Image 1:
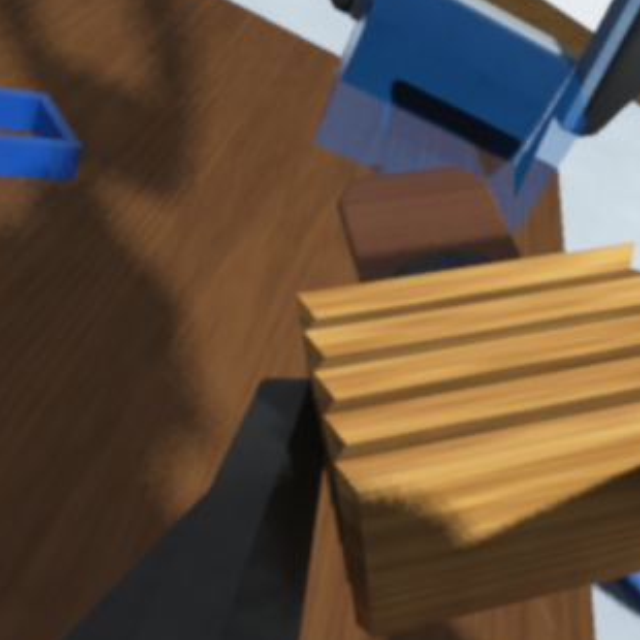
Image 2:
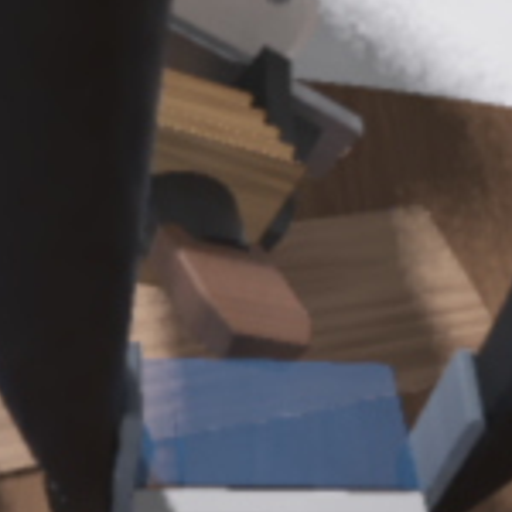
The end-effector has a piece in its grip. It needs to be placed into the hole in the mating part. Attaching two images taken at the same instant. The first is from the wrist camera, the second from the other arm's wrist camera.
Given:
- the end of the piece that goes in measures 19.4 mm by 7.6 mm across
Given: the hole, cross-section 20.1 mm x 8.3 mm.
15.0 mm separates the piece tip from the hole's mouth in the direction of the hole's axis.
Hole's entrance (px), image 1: (448, 133)
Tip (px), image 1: (405, 189)
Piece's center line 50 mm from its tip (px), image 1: (518, 496)
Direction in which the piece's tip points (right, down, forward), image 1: [-0.29, -0.74, 0.61]
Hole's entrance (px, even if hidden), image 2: (248, 419)
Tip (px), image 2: (264, 353)
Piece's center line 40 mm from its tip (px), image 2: (155, 182)
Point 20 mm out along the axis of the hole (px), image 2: (232, 315)
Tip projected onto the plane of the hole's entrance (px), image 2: (277, 433)
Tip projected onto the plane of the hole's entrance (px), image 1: (414, 133)

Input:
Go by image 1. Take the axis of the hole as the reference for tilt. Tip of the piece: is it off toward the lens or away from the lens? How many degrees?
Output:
Toward the lens, 4°

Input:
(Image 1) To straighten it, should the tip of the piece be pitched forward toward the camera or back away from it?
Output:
The tip should be pitched back away from the camera.

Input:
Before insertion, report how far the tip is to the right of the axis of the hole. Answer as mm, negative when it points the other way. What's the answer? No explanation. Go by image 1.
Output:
-4.7

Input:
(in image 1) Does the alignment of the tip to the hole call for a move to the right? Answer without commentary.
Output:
Yes

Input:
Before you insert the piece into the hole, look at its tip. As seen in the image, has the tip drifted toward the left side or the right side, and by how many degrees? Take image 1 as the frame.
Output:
The left side, 18 degrees

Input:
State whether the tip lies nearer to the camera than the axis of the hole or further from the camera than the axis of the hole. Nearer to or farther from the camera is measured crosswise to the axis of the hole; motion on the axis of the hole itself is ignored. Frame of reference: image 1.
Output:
Further

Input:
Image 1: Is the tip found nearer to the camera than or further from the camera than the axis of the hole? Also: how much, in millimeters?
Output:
Further, 0.9 mm

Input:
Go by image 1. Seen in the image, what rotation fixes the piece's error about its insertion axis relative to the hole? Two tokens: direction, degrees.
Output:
clockwise 26

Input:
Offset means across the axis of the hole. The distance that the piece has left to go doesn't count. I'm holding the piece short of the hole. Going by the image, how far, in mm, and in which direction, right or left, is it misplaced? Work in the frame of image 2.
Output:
3.5 mm, right

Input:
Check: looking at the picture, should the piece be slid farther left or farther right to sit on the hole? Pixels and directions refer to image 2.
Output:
Farther left
